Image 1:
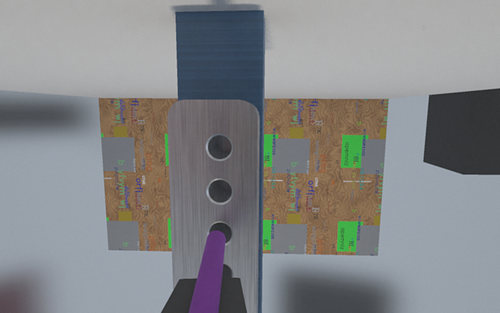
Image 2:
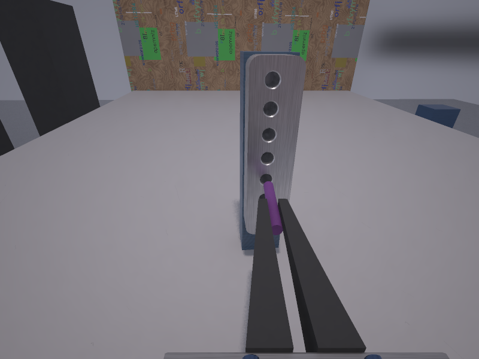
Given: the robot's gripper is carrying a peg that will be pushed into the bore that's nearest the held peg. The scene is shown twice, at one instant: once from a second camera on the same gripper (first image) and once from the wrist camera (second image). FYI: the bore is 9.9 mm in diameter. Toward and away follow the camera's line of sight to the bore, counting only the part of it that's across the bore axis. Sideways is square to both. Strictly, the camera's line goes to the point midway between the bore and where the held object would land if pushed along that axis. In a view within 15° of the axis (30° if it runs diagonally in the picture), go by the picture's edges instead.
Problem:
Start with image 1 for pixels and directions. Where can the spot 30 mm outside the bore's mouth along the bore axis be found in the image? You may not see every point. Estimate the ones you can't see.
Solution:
(205, 268)

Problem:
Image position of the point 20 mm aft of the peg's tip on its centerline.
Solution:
(212, 263)

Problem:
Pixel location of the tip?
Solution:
(216, 239)

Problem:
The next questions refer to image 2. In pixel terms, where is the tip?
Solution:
(268, 185)

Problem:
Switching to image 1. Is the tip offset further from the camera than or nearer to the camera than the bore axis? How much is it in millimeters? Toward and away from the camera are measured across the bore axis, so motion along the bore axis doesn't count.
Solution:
1 mm nearer

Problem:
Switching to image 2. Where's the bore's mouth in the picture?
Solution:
(266, 179)

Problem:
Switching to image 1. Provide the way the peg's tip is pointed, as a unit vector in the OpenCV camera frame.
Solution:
[-0.03, -0.16, 0.99]

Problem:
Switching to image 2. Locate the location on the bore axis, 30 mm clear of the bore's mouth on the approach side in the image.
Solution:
(274, 201)

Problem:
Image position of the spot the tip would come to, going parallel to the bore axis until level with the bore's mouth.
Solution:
(266, 180)

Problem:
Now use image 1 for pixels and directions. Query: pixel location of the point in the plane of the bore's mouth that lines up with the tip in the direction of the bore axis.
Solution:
(219, 232)

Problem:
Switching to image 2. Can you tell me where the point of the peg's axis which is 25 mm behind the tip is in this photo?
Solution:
(271, 203)

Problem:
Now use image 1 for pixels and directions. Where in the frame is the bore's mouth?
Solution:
(220, 234)

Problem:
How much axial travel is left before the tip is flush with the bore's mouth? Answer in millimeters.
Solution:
8 mm

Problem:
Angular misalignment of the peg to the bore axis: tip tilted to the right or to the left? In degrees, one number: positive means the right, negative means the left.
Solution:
-6

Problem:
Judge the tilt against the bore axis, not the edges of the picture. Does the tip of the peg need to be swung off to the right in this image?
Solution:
Yes.

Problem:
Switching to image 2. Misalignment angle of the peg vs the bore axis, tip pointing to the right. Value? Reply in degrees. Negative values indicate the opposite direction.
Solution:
5
